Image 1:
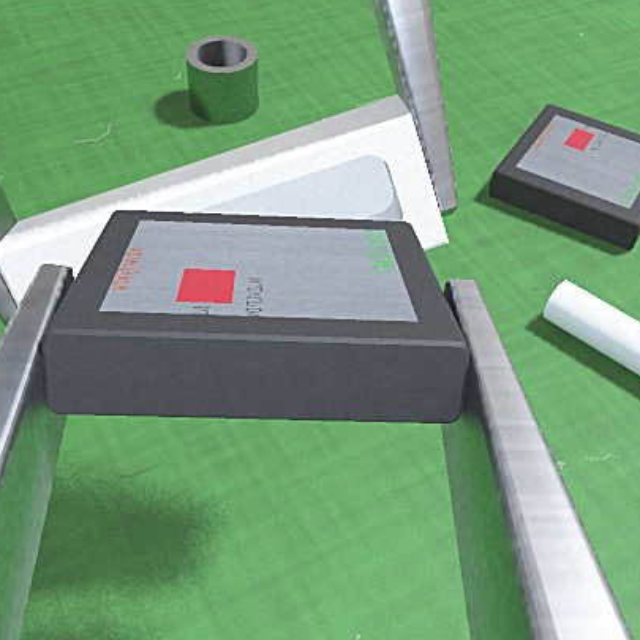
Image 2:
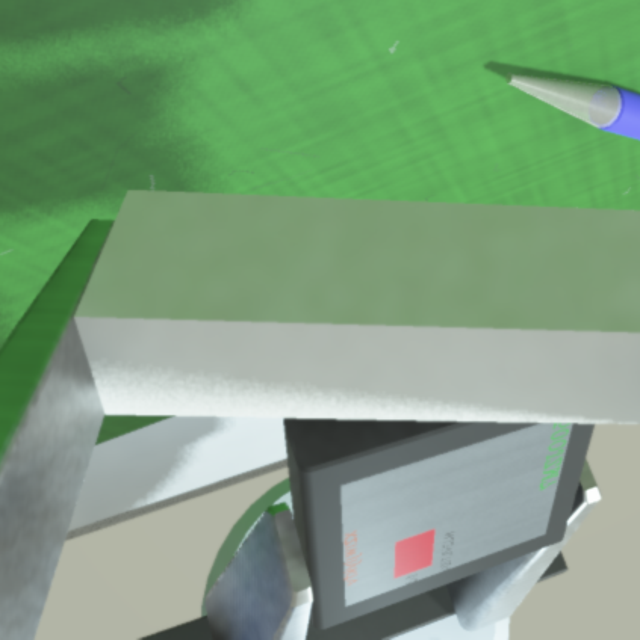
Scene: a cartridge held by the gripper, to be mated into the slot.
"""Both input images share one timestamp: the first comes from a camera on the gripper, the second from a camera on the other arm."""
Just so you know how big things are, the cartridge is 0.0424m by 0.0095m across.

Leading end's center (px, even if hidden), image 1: (263, 246)
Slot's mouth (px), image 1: (249, 238)
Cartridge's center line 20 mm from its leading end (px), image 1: (261, 300)
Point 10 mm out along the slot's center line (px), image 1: (247, 260)
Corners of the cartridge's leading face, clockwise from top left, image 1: (113, 211), (411, 223), (405, 280), (115, 269)
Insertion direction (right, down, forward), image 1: [-0.06, -0.37, 0.93]
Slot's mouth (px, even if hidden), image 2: (436, 358)
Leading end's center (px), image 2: (452, 395)
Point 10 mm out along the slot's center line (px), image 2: (433, 409)
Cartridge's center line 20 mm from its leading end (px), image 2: (443, 484)
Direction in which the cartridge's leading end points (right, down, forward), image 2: [0.08, -0.74, -0.66]
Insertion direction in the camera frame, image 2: [0.08, -0.74, -0.66]
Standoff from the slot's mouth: 6.8 mm
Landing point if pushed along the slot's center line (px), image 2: (455, 360)
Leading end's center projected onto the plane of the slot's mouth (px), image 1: (263, 231)
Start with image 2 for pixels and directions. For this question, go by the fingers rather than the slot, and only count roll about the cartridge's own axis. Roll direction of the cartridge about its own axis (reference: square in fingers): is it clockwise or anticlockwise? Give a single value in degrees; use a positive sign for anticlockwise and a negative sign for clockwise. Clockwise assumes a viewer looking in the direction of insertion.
0
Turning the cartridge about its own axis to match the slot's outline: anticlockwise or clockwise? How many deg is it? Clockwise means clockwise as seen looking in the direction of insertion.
21° anticlockwise
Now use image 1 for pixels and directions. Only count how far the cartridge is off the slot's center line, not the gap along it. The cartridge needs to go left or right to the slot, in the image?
Left
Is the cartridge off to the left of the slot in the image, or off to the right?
It's off to the right.
